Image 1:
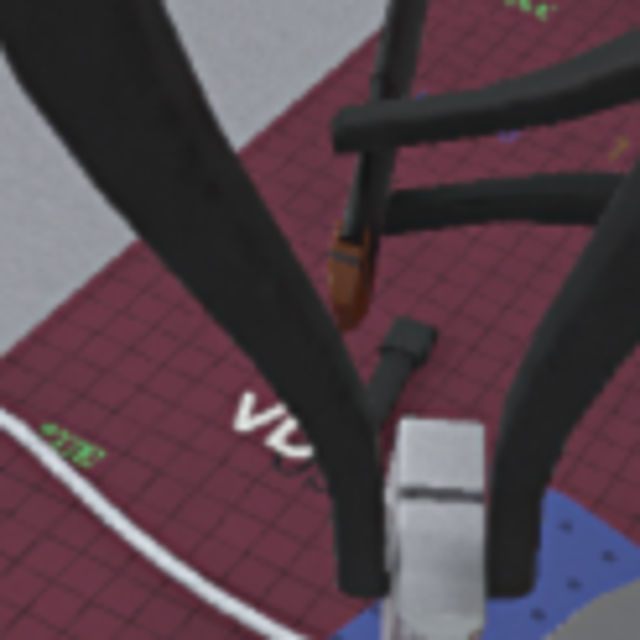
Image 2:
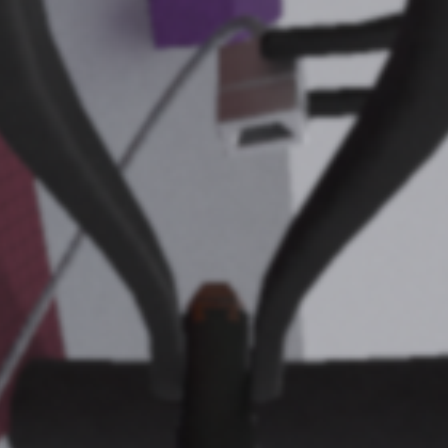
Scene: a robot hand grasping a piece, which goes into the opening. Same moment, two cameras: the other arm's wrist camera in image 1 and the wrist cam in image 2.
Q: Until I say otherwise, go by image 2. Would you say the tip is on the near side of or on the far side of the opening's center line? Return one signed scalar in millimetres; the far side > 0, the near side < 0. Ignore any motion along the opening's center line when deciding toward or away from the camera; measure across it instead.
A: 11.6

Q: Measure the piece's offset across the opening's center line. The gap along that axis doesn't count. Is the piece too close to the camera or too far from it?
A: Too far

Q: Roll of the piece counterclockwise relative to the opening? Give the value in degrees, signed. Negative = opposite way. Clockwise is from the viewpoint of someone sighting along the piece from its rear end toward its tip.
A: -16.2

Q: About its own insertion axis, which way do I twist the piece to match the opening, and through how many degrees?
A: Counterclockwise, through 16.2 degrees.

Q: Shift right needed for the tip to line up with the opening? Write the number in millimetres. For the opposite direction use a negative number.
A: 7.8

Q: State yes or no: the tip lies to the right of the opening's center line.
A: No

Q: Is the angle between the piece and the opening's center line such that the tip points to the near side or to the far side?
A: Far side

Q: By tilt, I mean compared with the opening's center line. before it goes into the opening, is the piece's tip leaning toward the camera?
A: no

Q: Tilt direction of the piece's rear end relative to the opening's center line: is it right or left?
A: Right

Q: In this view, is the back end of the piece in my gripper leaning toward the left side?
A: No
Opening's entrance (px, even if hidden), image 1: [433, 460]
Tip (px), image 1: [345, 317]
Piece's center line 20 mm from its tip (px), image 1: [371, 185]
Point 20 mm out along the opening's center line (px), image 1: [434, 308]
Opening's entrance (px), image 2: [261, 134]
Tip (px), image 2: [215, 286]
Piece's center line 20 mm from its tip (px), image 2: [216, 370]
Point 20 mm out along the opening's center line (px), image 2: [262, 215]
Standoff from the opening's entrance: 26.0 mm
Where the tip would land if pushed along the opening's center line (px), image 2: [218, 181]
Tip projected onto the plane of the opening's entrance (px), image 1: [337, 507]
